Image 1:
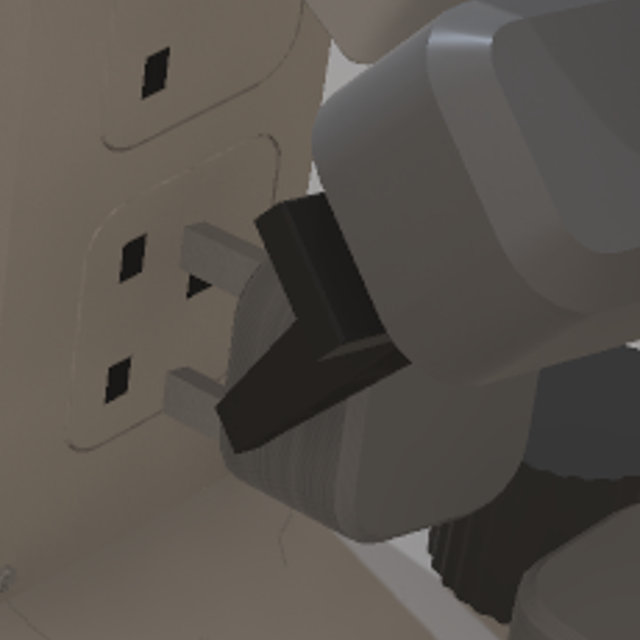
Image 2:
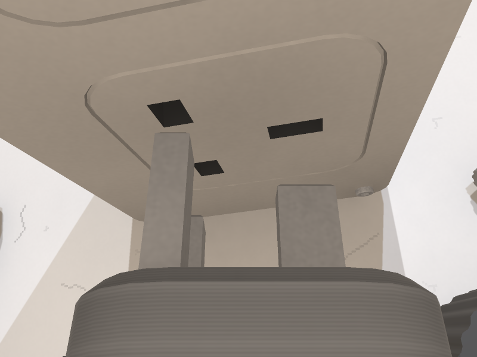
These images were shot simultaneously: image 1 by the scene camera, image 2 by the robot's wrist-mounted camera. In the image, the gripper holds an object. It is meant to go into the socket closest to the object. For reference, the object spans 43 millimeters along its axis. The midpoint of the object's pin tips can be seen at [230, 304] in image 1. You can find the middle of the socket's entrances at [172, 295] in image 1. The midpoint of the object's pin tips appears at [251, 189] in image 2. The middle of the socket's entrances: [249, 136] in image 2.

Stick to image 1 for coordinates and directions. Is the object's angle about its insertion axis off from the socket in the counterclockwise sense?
No.

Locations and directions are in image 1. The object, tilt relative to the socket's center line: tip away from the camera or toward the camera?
away

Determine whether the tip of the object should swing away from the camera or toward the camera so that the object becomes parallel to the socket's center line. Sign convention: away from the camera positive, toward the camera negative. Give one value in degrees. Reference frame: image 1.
-10

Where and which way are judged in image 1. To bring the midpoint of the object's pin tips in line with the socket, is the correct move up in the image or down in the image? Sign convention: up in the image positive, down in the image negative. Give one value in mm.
-4

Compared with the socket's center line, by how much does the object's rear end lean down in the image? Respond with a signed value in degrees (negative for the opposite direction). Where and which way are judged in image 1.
-6

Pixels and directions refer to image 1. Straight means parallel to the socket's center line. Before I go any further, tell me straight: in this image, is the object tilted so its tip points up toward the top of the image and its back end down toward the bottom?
No

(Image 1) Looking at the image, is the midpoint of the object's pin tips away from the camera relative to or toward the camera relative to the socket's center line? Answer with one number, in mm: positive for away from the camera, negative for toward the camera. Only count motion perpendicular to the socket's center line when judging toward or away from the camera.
-3
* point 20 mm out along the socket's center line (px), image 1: [272, 363]
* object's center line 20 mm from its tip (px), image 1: [329, 353]
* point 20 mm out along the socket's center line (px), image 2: [262, 259]
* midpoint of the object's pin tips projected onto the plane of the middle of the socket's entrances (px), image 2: [244, 122]
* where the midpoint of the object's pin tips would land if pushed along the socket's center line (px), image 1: [176, 267]
